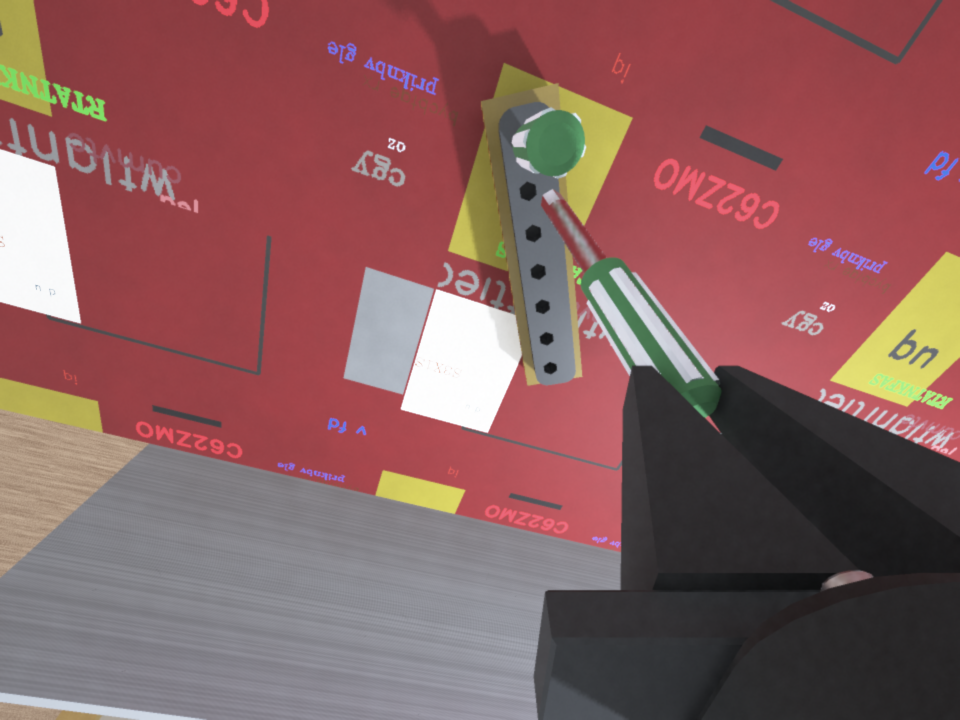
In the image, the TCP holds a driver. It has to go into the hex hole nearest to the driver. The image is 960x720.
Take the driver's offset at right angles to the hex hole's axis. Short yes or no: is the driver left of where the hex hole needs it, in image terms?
No
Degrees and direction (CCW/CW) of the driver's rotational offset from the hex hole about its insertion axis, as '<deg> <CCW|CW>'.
11 CW
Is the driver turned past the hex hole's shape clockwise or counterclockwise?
clockwise
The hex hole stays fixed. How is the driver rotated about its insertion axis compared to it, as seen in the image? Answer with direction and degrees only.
clockwise 11 degrees
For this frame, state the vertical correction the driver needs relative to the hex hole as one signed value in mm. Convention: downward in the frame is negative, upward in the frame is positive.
-1 mm
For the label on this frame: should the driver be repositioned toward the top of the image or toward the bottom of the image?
Bottom
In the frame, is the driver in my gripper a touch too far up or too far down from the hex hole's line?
up
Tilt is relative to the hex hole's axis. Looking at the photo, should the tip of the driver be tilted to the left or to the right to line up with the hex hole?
To the right.
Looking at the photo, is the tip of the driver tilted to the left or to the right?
To the left.
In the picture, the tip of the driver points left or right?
left
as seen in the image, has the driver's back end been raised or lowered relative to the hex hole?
it's been lowered.
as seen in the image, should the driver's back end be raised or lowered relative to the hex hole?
it should be raised.
